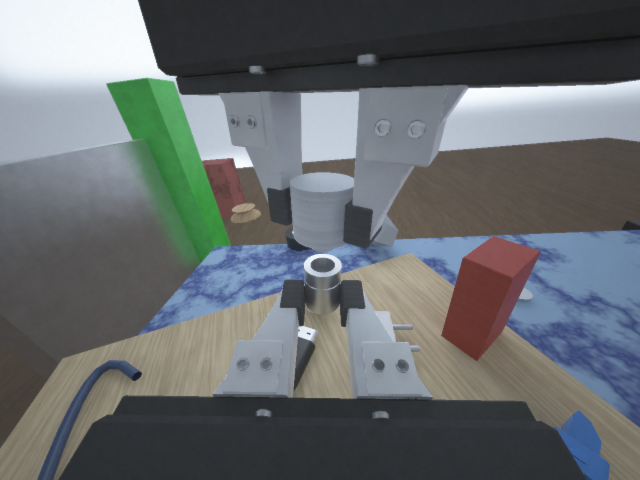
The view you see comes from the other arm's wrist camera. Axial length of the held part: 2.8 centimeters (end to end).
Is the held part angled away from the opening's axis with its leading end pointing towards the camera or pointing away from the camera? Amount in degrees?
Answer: 0.0°
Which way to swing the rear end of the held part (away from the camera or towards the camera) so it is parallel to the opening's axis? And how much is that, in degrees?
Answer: 0.0°
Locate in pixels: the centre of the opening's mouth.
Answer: (322, 264)
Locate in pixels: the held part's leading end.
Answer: (322, 245)
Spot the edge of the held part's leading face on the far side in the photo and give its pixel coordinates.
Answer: (322, 239)
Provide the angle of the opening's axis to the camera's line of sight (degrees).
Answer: 52.7°
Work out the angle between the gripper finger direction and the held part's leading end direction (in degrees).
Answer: 0.0°
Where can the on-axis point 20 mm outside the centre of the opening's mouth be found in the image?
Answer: (322, 225)
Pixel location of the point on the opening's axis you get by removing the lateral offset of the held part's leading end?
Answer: (322, 245)
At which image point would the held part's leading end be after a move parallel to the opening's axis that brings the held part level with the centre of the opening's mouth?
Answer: (322, 264)
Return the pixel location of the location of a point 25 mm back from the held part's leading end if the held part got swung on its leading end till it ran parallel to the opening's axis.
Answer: (323, 189)
